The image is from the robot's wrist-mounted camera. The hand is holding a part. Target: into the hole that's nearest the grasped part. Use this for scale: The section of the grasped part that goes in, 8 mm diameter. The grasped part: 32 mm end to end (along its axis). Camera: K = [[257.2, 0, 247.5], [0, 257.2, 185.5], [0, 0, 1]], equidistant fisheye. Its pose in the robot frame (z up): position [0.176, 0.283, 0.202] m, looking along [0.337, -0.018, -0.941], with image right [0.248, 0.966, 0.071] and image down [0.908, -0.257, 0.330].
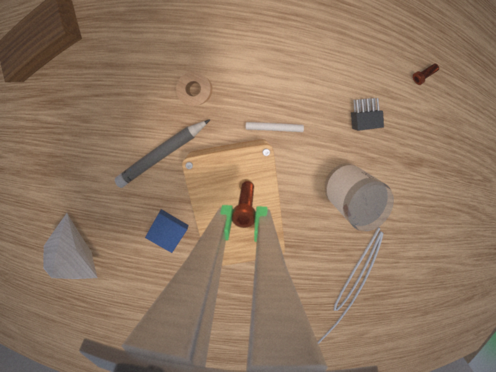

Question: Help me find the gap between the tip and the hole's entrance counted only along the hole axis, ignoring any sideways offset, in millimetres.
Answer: 30.0
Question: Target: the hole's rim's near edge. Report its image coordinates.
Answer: (244, 179)
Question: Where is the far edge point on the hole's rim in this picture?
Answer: (246, 191)
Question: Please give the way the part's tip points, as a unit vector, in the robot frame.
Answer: [-0.19, 0.19, -0.96]
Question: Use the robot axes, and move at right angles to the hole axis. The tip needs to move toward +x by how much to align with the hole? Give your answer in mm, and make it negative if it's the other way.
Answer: 10.0
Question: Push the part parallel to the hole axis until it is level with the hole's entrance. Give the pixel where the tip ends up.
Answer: (244, 172)
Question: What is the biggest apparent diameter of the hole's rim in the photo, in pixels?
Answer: 13
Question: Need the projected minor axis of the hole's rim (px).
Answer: 12
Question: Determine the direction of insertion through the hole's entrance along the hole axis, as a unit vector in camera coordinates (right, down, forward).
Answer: [-0.07, -0.33, 0.94]
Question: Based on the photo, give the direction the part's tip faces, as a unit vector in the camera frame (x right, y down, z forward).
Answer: [0.07, -0.54, 0.84]
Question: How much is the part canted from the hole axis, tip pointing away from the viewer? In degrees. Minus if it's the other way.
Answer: -12
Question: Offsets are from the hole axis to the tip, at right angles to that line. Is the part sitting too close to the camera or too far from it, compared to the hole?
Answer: Too close
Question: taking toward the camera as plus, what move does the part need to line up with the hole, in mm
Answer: -10.1 mm
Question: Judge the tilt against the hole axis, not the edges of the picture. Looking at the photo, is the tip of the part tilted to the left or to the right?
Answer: To the right.
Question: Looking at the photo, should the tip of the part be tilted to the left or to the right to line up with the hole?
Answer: To the left.
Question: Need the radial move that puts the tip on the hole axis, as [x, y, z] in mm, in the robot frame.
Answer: [10.0, -2.2, 0.0]
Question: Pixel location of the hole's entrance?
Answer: (245, 185)
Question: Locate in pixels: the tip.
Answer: (247, 186)
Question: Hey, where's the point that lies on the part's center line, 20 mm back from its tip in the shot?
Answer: (245, 205)
